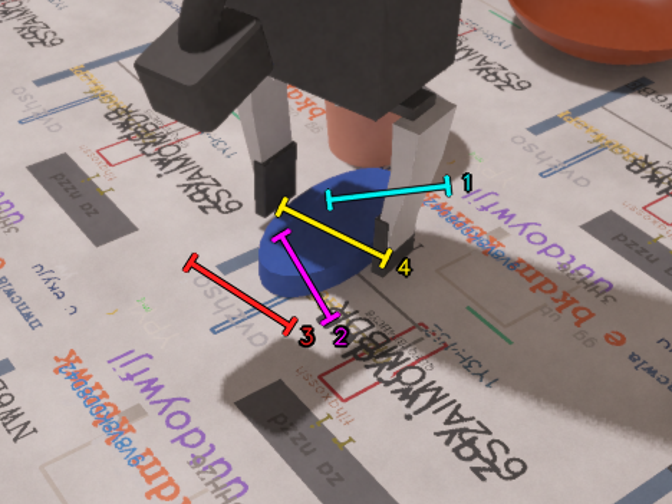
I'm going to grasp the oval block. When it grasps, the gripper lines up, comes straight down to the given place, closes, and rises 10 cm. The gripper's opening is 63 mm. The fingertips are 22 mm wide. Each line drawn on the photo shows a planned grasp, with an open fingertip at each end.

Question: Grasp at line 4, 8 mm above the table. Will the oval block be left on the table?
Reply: No.
